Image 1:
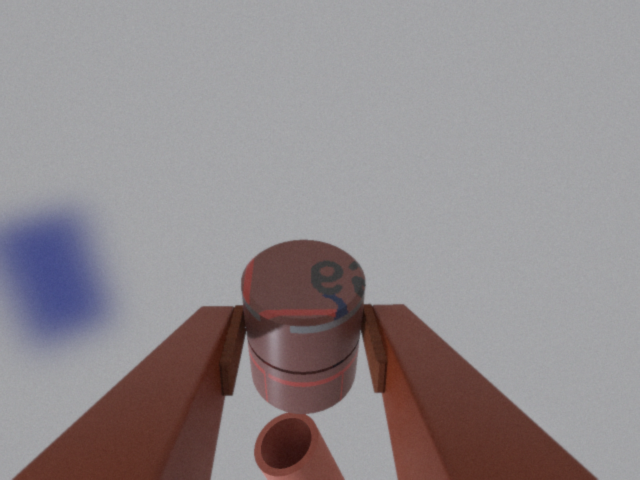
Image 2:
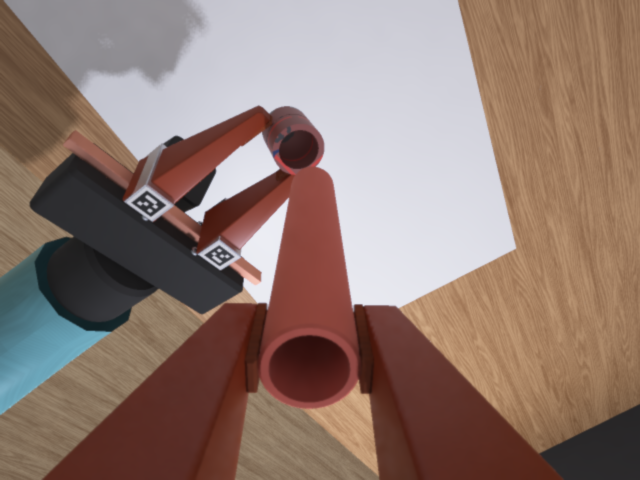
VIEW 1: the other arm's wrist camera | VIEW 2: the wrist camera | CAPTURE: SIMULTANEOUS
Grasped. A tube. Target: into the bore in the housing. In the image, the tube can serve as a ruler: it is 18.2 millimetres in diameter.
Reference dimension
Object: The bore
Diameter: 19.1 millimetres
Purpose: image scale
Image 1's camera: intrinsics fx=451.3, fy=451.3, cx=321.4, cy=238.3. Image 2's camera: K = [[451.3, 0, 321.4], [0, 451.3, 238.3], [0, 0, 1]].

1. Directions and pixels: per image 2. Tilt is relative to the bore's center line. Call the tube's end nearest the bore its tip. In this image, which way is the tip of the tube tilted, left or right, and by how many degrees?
Right, 15 degrees
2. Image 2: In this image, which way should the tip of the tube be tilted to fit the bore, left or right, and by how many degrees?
Left, 15 degrees
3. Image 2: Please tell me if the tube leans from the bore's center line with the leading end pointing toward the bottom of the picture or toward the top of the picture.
down
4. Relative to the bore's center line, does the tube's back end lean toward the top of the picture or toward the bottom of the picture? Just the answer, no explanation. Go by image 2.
up
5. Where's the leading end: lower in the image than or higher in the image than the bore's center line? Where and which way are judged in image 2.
lower
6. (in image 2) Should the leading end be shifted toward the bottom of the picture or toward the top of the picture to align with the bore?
up
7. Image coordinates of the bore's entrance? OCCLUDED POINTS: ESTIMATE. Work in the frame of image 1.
(303, 366)
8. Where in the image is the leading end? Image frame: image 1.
(285, 442)
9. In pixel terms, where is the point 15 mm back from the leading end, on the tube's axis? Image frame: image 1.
(303, 471)
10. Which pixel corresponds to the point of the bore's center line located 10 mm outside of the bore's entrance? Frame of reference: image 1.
(304, 390)
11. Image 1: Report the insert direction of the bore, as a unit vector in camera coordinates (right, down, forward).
[0.02, -0.79, -0.62]
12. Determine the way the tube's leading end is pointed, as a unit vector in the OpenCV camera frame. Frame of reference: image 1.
[-0.30, -0.79, -0.53]
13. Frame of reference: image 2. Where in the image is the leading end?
(312, 187)
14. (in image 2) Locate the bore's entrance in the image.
(299, 150)
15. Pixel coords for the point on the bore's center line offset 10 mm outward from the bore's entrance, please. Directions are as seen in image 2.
(304, 158)
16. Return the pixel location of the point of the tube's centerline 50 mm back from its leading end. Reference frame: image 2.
(311, 228)
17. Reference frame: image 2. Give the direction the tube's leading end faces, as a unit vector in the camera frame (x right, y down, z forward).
[-0.01, -0.37, 0.93]
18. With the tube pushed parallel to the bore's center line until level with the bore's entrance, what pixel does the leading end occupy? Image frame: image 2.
(298, 163)
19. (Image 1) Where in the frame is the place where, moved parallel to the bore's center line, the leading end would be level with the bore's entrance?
(282, 384)
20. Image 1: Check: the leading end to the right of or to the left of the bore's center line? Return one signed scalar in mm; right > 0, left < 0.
-5.0
